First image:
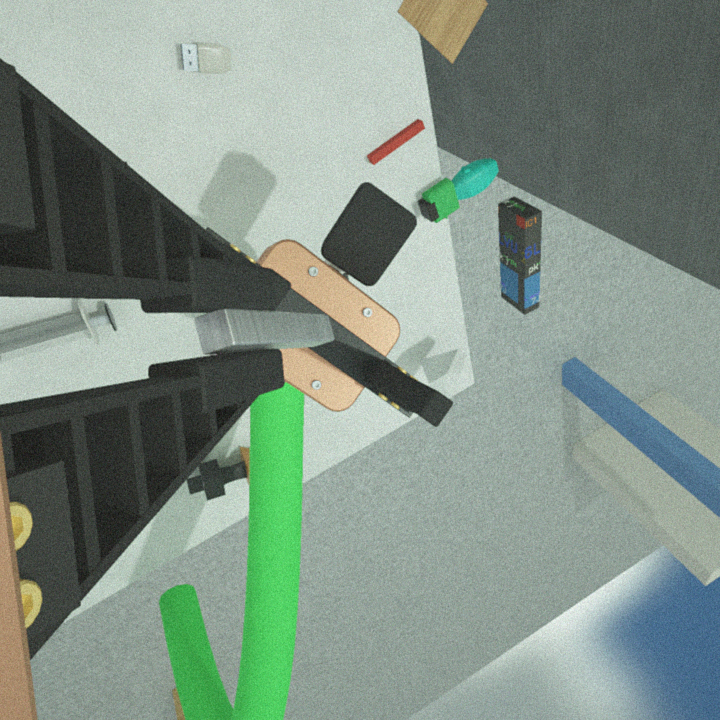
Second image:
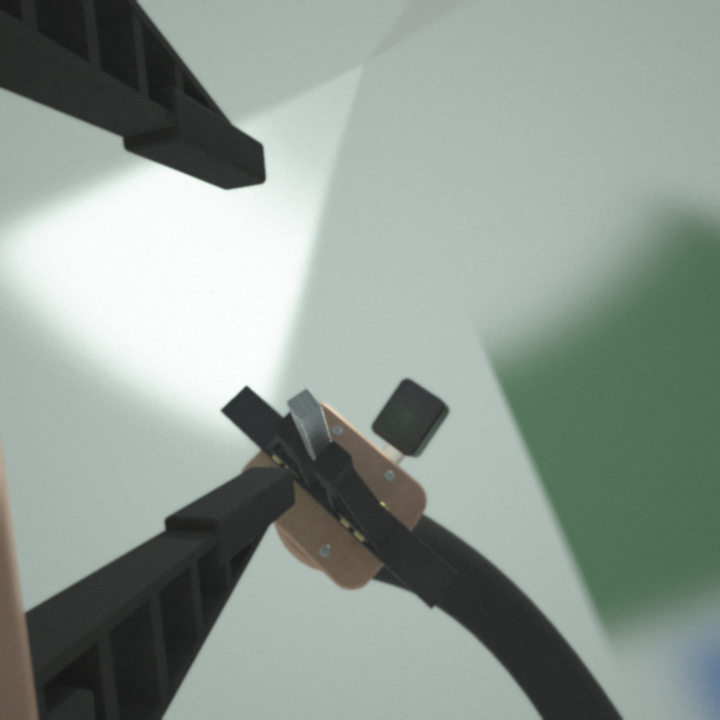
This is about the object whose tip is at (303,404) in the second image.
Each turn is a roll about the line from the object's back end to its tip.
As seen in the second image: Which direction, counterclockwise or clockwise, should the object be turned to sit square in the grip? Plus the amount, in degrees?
13 degrees counterclockwise
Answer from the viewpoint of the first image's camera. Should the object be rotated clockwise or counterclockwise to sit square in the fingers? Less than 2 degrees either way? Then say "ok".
Clockwise
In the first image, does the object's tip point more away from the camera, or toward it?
Away
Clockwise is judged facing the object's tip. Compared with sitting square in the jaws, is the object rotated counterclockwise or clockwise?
Clockwise
